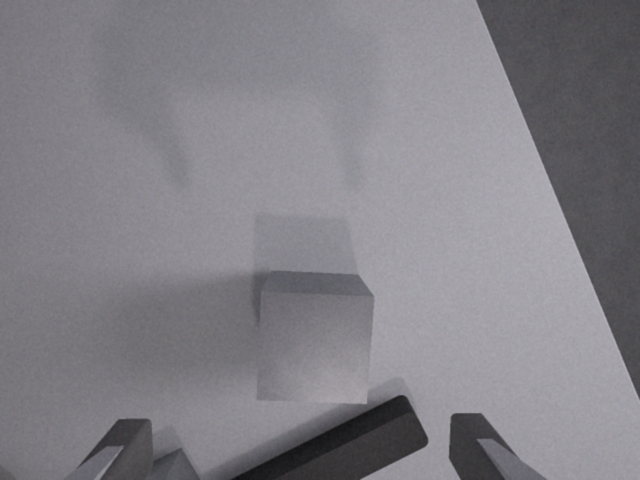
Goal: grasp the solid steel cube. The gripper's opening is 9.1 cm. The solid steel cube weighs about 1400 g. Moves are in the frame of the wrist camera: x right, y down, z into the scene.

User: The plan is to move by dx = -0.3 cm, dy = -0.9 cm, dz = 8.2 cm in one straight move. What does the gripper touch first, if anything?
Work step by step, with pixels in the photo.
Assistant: Path of the gripper's tip: (303, 439) to (303, 340)
Height above the table: 13.3 cm to 5.1 cm
Nothing is in the way.
Answer: Nothing

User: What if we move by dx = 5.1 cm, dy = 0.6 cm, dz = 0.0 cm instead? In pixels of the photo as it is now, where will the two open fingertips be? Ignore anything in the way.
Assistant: (321, 461) and (611, 455)

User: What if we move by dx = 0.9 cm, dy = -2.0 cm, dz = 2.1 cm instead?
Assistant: (205, 356) and (454, 353)
